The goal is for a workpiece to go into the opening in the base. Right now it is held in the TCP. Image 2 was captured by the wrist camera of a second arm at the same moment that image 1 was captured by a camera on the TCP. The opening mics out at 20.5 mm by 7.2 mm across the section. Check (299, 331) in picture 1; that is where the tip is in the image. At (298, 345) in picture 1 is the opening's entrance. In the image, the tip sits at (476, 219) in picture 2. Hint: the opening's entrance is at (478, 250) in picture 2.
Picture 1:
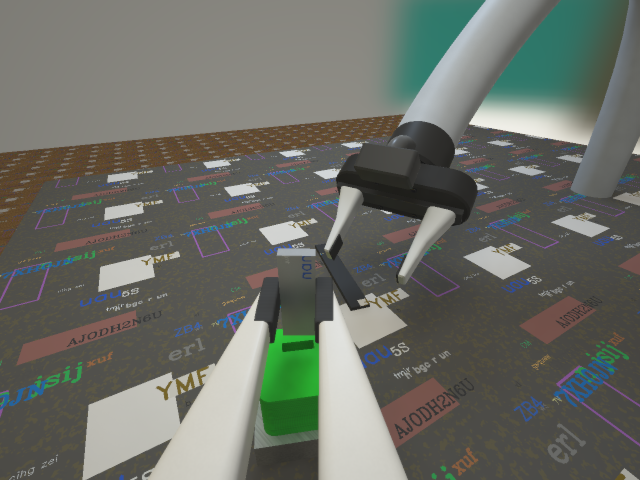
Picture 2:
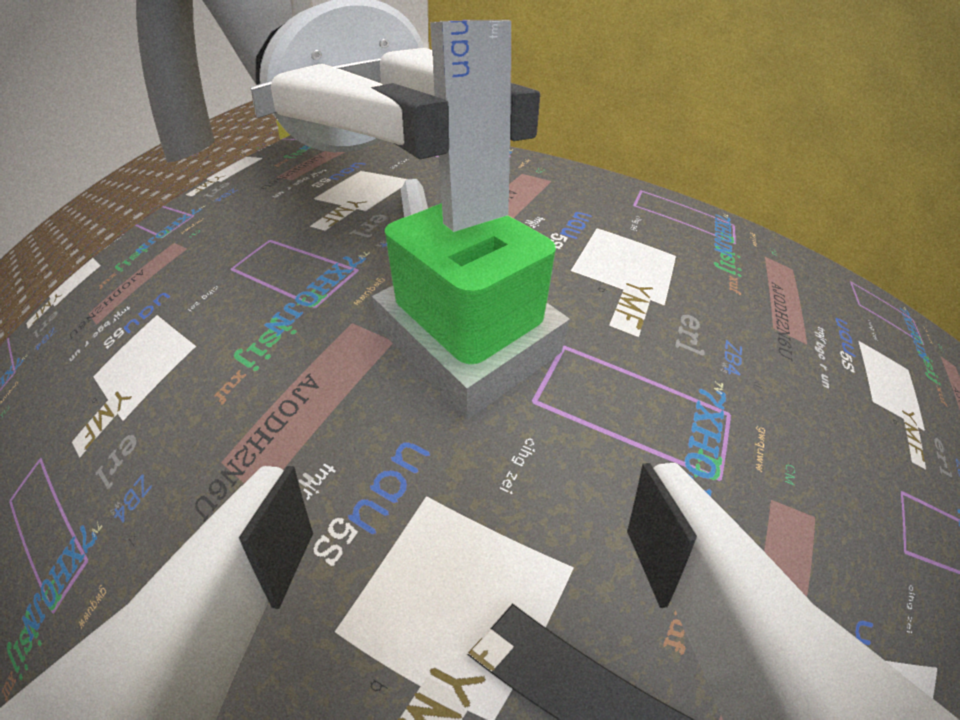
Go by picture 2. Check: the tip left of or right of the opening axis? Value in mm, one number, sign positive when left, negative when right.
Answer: 0.9

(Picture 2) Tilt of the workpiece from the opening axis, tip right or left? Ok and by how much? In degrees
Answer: Right, 2°

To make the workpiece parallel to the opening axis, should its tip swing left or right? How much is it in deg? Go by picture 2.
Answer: Left, 2°

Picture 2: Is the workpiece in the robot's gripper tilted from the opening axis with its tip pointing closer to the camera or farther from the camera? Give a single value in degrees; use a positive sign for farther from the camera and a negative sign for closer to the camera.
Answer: -2

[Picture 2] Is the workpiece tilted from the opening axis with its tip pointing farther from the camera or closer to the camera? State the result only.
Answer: Closer

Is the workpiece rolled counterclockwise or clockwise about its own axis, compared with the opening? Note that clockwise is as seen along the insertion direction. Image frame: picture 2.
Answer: Clockwise

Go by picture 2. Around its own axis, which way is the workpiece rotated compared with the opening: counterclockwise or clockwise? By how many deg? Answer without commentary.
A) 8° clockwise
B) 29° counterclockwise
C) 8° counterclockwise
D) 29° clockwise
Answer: A
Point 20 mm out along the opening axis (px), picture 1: (296, 322)
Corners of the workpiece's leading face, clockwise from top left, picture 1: (284, 327), (315, 327), (315, 335), (283, 335)
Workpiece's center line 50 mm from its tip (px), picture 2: (472, 56)
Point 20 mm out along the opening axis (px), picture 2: (479, 196)
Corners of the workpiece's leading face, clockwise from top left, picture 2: (443, 223), (496, 208), (508, 215), (453, 231)
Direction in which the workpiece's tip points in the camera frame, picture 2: [0.02, 0.69, 0.73]
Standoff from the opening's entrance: 12.4 mm
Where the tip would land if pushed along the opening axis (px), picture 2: (475, 252)
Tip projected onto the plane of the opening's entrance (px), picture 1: (300, 345)
